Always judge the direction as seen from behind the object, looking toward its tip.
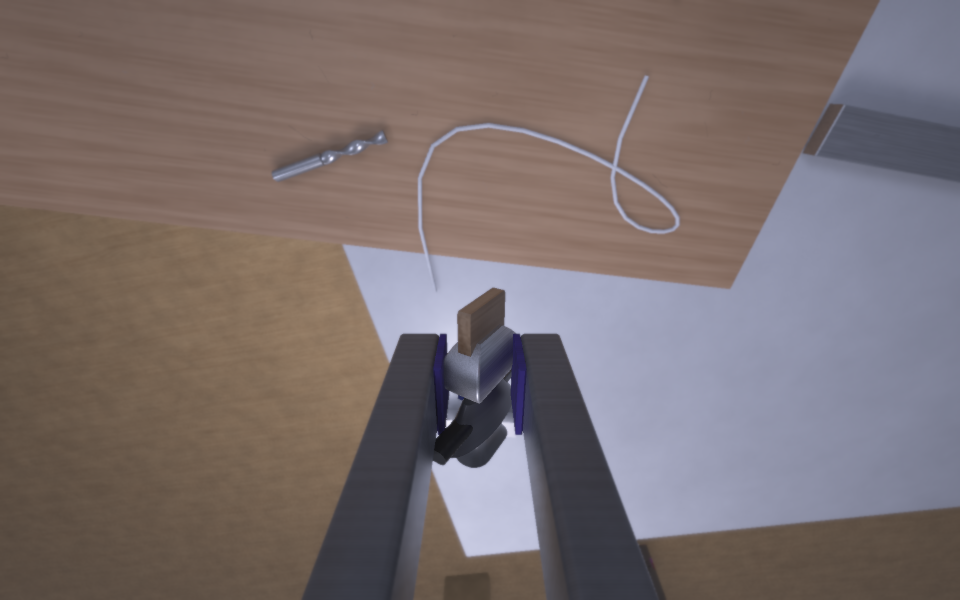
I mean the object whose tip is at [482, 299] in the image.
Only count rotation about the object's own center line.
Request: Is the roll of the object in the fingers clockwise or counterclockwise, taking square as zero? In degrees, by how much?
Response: counterclockwise, 31 degrees
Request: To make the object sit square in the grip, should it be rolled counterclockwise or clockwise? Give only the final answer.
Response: clockwise
